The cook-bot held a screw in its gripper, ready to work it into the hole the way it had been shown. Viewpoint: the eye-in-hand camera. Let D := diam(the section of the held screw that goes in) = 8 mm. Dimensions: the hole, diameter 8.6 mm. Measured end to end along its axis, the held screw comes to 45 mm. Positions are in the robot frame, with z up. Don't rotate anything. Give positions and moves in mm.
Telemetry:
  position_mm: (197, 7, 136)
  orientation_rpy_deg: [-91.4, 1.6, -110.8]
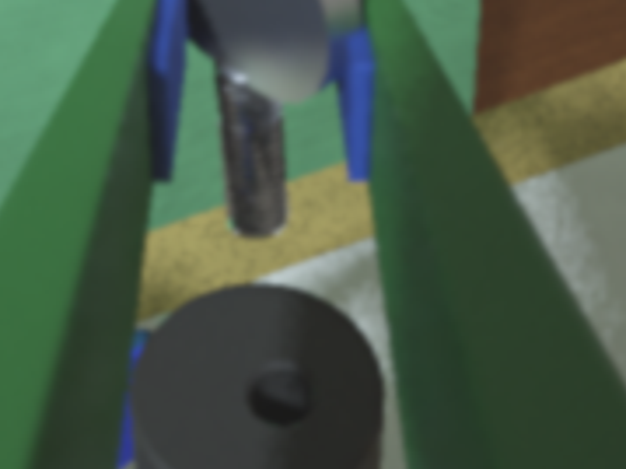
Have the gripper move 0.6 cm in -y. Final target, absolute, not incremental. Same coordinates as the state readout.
(197, 1, 136)
